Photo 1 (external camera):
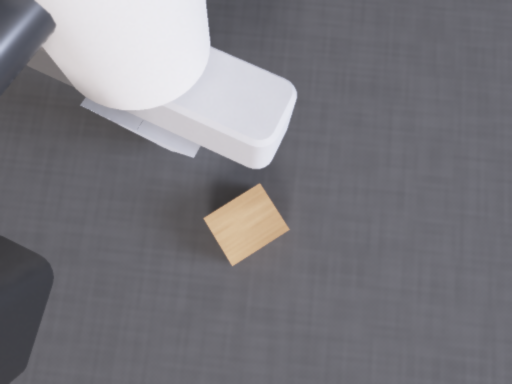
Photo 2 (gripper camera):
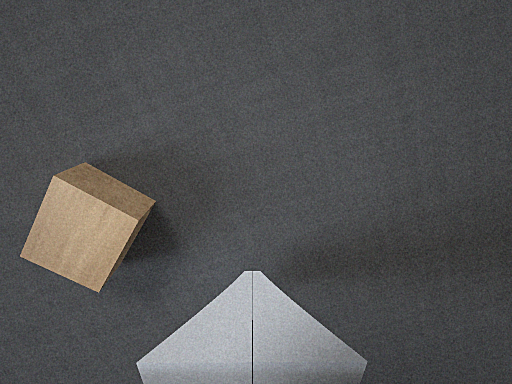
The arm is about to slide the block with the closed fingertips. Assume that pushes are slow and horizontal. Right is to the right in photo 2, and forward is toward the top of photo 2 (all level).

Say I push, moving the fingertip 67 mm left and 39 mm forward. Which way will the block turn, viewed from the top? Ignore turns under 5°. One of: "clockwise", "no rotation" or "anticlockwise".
anticlockwise

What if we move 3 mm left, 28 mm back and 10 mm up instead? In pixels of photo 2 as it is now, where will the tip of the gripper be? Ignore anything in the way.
[246, 348]
